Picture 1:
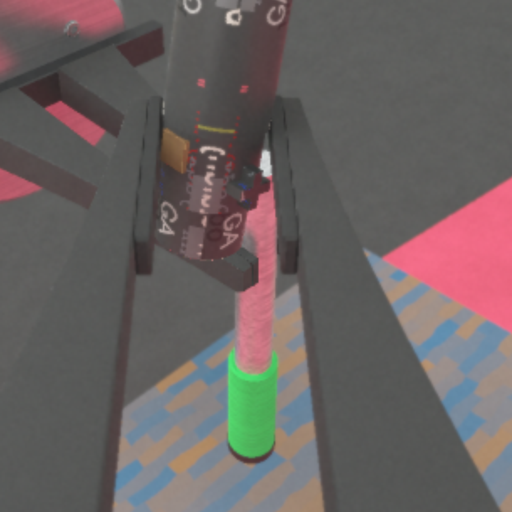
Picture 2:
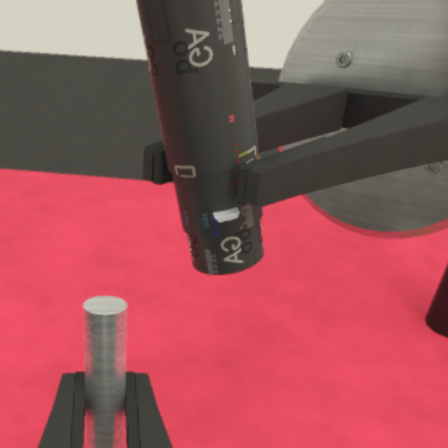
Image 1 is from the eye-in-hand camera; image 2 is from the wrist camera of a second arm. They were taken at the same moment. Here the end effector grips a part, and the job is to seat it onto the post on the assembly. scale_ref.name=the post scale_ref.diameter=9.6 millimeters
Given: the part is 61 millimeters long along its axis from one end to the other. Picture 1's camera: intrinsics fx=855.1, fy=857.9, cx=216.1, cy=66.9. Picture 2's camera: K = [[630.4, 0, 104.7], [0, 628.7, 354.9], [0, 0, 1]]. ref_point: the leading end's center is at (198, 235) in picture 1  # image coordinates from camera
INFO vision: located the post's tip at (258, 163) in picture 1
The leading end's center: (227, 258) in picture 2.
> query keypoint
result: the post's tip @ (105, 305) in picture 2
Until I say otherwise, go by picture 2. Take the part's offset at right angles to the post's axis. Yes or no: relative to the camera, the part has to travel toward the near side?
Yes

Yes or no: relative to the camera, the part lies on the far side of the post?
Yes

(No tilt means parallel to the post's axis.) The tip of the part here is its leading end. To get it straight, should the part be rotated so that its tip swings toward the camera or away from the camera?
Toward the camera

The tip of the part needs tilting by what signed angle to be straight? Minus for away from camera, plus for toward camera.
+4°

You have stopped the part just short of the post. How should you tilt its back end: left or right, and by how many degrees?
Right, 13°

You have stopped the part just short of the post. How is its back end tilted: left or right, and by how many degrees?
Left, 13°
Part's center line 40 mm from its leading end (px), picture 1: (230, 27)
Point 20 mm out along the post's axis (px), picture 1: (260, 84)
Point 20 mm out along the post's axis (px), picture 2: (105, 215)
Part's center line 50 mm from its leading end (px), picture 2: (191, 20)
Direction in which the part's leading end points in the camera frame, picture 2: [0.24, 0.81, 0.53]
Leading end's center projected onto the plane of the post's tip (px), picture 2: (225, 281)
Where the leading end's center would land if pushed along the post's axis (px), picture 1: (198, 258)
